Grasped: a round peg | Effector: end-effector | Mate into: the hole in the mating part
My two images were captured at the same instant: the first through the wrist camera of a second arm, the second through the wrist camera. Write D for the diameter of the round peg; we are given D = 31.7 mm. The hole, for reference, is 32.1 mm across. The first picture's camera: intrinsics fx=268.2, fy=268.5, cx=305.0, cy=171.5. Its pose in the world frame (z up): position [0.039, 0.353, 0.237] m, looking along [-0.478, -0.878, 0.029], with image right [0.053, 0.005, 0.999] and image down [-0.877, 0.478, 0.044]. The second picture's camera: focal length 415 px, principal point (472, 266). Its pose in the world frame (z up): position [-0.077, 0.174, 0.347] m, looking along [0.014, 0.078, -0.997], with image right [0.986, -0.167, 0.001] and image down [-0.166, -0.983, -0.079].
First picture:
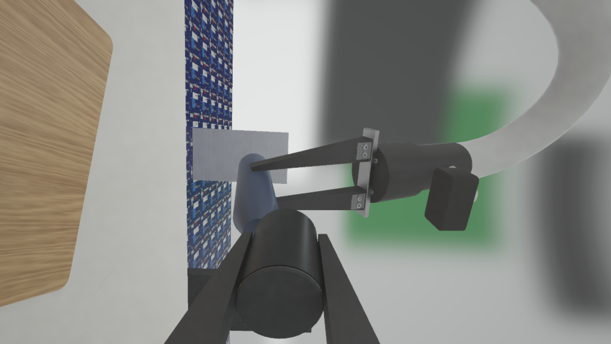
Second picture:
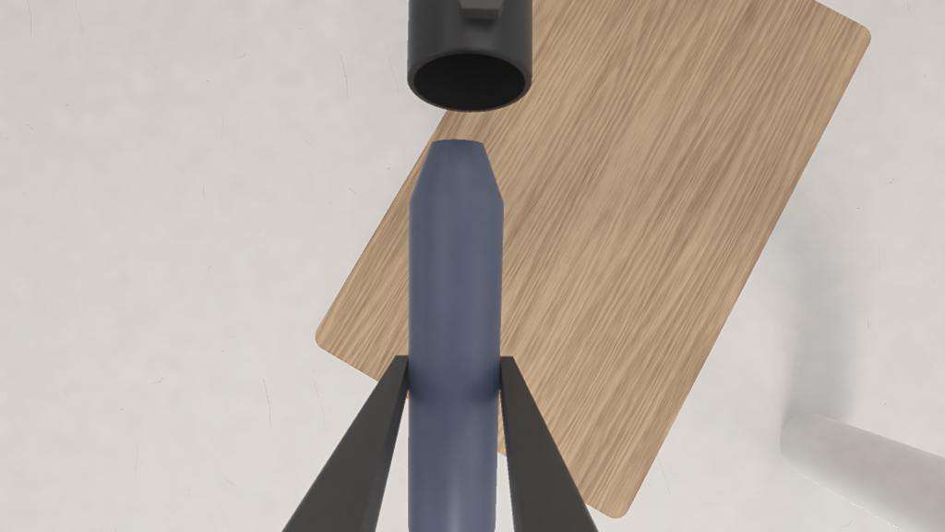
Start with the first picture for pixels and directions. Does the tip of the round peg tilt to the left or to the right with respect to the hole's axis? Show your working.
Tip at (257, 231)
50 mm back along its center line: (255, 198)
If it were straight, that would be at (266, 198)
The difference has a component of 11.1 px to the left
At about 1.27 px/mm, that's 11.1 / 1.27 = 8.7 mm
Its rear end leans asin(8.7 / 50) = 10° that way, so its tip points to the right
So: Right
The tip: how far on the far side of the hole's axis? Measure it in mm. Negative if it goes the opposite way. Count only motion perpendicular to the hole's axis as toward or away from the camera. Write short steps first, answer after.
The first picture: tip at (257, 231), hole at (285, 236)
The second picture: tip at (457, 144), hole at (469, 85)
Let g be the gap along the axis, d the offset away from the first picture's camera, and s the offset to the right in the first picture
s ≈ -17.1 mm
In the first picture it looks 1.5 mm out along the axis: 0.53 g - 0.84 d - 0.09 s = 1.5
In the second picture it looks 17.8 mm out along the axis: 0.89 g + 0.08 d - 0.46 s = 17.8
Solving: g = 10.6 mm, d = 6.7 mm
So: 6.7
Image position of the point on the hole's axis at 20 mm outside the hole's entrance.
(287, 219)
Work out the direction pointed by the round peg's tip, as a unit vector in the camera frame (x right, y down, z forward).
[0.20, 0.31, -0.93]
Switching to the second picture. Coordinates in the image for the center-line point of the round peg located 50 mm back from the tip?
(455, 294)
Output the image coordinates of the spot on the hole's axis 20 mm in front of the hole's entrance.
(468, 153)
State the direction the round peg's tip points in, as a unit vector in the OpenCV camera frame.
[0.02, -0.99, -0.11]
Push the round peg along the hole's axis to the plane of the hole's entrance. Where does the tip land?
(457, 113)
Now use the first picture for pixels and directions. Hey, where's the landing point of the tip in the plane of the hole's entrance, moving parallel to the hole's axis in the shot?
(254, 241)
